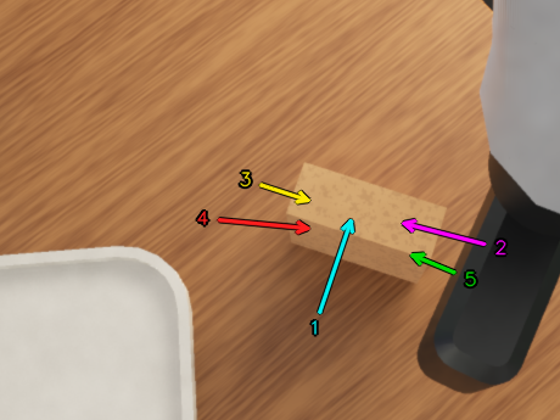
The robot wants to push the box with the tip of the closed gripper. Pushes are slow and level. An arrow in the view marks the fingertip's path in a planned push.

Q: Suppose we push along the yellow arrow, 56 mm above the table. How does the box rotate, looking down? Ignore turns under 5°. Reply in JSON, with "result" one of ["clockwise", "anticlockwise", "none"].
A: {"result": "none"}
